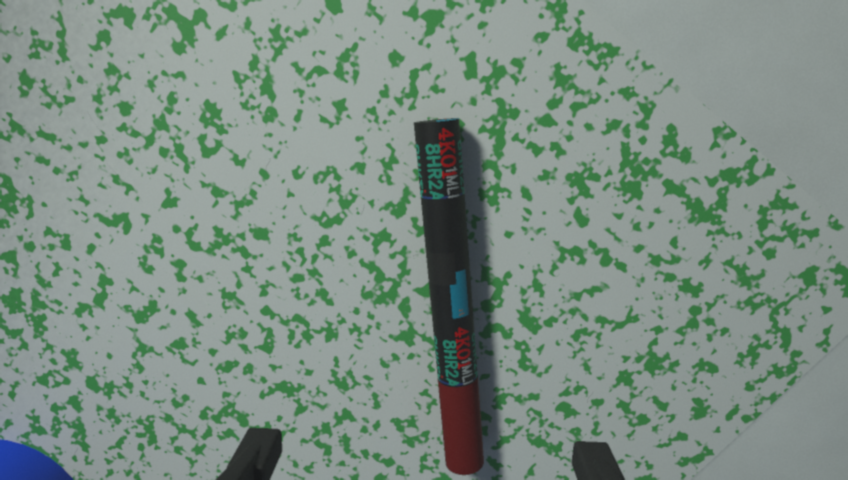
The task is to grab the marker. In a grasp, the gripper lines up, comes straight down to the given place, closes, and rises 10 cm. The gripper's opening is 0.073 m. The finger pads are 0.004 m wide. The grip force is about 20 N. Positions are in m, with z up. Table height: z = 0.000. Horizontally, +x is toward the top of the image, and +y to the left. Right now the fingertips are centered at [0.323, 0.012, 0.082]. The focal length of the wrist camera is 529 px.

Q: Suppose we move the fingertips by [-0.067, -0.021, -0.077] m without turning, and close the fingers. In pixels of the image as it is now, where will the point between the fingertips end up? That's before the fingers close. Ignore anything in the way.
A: [479, 466]

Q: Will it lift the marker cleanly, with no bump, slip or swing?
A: No

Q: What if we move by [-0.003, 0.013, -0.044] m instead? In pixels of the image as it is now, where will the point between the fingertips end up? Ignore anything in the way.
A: [391, 369]

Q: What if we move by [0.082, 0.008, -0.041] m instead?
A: [401, 106]

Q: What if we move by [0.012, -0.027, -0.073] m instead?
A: [502, 295]

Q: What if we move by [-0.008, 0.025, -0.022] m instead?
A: [344, 421]

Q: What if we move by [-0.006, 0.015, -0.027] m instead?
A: [380, 403]
